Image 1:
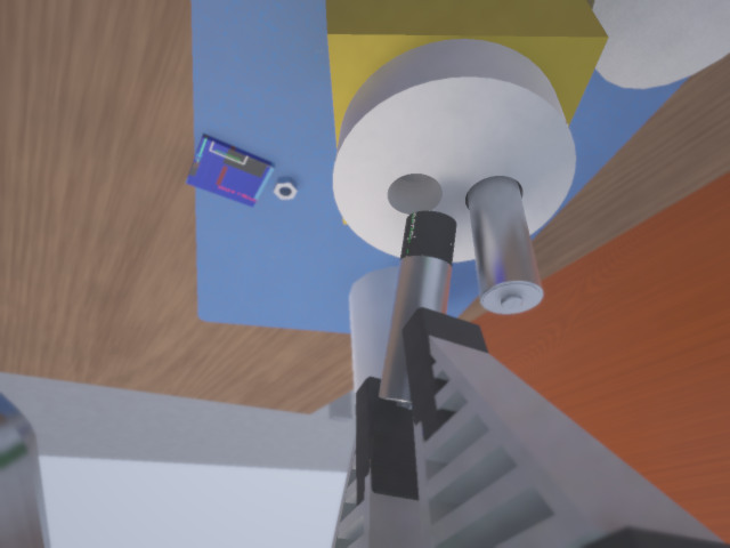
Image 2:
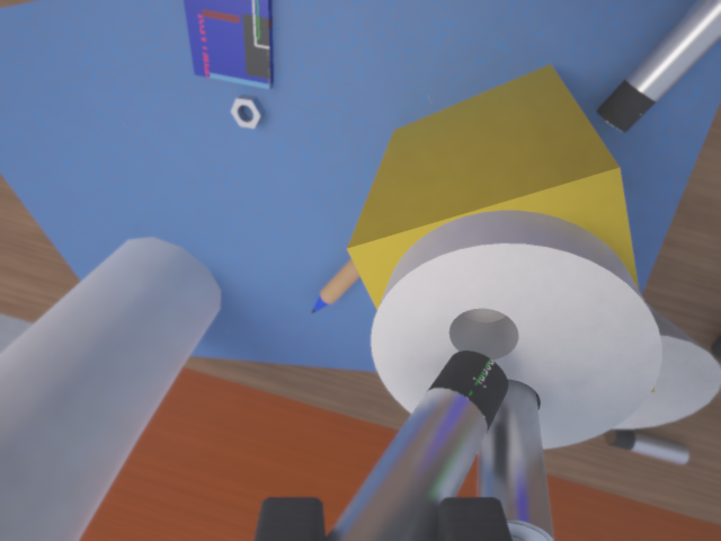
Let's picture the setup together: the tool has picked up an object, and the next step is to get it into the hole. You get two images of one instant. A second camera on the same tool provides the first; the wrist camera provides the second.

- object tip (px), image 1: (431, 221)
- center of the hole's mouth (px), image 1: (414, 195)
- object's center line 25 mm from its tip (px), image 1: (419, 306)
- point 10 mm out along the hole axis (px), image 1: (414, 220)
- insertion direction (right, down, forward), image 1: [0.07, -0.82, 0.57]
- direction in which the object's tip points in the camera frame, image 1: [0.17, -0.95, 0.27]
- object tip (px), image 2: (477, 375)
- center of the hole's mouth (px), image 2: (483, 335)
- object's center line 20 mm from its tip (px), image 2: (439, 439)
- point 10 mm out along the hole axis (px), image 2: (482, 364)
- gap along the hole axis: 8 mm
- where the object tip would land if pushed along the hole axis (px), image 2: (478, 352)
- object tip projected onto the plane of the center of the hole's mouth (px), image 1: (430, 202)
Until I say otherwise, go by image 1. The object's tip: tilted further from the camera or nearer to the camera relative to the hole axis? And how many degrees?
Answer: 18 deg nearer
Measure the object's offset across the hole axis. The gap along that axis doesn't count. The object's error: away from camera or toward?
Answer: Away from the camera.
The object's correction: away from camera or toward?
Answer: Toward the camera.
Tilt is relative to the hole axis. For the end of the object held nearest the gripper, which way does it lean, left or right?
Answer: left
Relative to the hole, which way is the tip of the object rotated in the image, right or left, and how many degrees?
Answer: Right, 9 degrees
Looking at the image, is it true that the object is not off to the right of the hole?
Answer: No
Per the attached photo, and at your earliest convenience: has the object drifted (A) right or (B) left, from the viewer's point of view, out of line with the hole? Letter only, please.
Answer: A
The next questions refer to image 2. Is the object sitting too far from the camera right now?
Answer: Yes
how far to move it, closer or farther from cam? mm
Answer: closer, 5 mm
